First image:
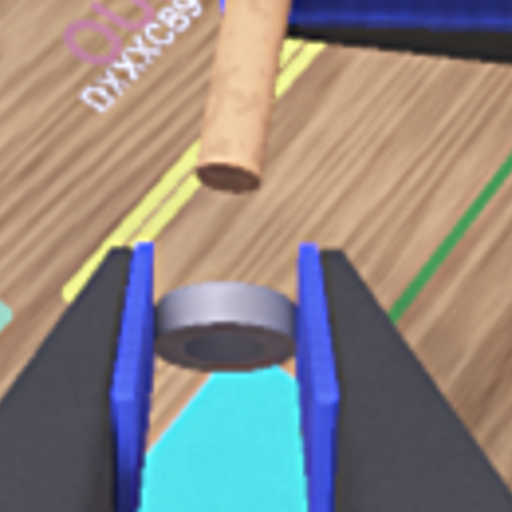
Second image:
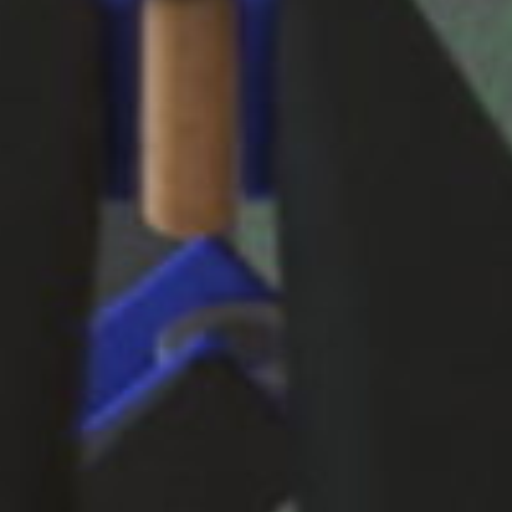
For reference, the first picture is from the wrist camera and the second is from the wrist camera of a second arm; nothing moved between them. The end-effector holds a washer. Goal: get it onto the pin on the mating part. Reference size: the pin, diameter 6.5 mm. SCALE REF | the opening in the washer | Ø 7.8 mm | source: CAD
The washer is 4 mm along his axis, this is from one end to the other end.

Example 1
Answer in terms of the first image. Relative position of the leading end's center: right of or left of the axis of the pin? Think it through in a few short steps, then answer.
Leading end at (225, 308), pin at (227, 178)
Gap along the axis ≈ 11.3 mm
Pushed straight on, it lands at (243, 201)
Its miss has a component of 18.9 px right
Scale that way ≈ 10.38 px/mm
Offset = 18.9 / 10.38 = 1.8 mm
Answer: right
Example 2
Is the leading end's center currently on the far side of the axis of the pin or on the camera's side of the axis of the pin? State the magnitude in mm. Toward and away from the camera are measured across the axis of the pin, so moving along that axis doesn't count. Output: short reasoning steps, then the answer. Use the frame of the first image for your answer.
The first image: leading end at (225, 308), pin at (227, 178)
The second image: leading end at (245, 343), pin at (188, 213)
Let g be the gap along the axis, d the offset away from the first image's camera, and s the offset to the right in the first image
s ≈ 1.8 mm
In the first image it looks 12.1 mm out along the axis: 0.9 g + 0.43 d = 12.1
In the second image it looks 4.6 mm across the axis (right is positive): 1.0 d + 0.06 s = 4.6
Solving: g = 11.3 mm, d = 4.5 mm
Answer: 4.5 mm to the far side
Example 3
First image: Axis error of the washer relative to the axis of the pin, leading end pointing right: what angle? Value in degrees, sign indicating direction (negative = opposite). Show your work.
Leading end at (225, 308)
10 mm back along its center line: (224, 409)
If it were straight, that would be at (209, 408)
The difference has a component of 15.2 px right
At about 10.74 px/mm, that's 15.2 / 10.74 = 1.4 mm
Its tail end leans asin(1.4 / 10) = 8° that way, so its leading end points left
Answer: -8
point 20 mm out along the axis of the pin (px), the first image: (194, 375)
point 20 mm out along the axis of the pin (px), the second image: (187, 416)
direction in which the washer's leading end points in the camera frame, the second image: [0.01, -0.95, -0.31]
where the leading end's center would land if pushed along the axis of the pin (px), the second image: (247, 225)
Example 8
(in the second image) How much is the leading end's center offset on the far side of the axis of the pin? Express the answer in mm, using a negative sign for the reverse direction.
-1.5
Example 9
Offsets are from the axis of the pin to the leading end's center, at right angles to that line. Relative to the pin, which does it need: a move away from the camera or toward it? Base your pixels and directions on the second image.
away
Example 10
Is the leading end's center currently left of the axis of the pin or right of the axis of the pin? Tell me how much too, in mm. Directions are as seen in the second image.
4.6 mm right
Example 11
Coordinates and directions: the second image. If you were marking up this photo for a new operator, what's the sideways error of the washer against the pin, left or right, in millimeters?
Right, 4.6 mm
